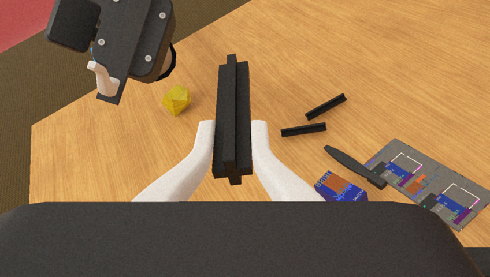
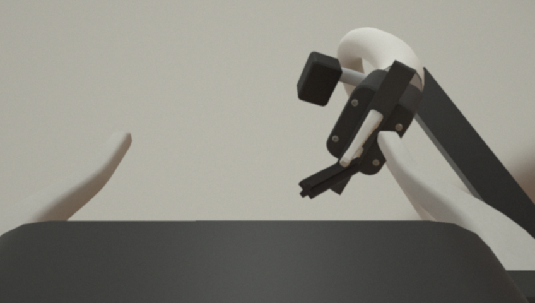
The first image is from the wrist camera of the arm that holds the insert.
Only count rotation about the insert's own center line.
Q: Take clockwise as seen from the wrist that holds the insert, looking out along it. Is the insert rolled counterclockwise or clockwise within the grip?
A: counterclockwise
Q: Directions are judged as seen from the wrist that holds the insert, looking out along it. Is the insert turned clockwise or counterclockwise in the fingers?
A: counterclockwise
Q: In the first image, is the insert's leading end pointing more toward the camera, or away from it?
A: away
